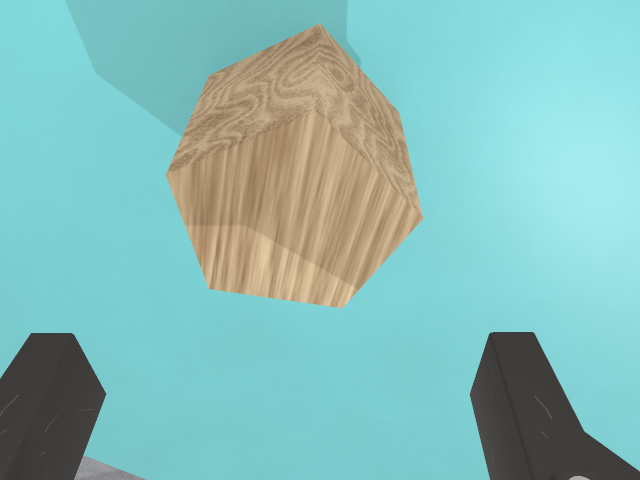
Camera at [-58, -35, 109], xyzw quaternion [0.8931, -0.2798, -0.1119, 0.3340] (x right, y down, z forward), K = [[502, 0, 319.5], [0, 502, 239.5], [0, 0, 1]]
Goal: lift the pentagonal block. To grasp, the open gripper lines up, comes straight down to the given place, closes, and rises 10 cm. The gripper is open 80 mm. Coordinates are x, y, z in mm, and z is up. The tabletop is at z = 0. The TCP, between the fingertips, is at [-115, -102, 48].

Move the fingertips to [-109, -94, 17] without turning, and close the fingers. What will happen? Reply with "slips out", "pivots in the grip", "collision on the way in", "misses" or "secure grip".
secure grip
